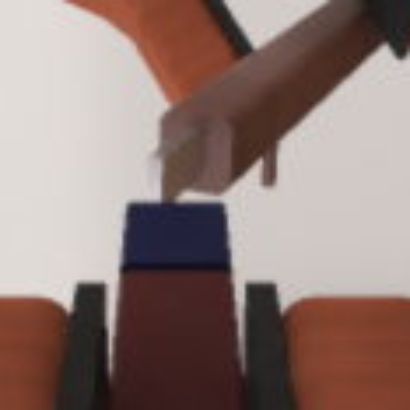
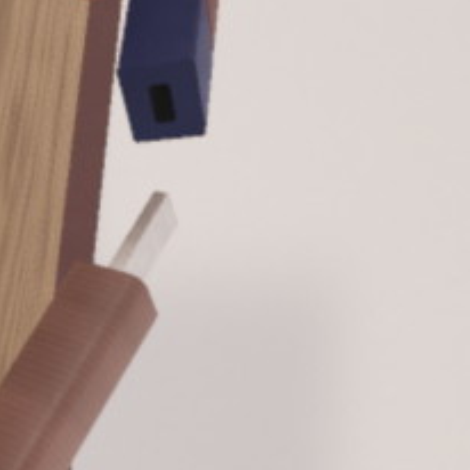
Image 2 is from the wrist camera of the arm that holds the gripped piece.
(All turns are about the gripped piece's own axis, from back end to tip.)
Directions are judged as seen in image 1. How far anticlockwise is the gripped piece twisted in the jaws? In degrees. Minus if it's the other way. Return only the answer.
-34
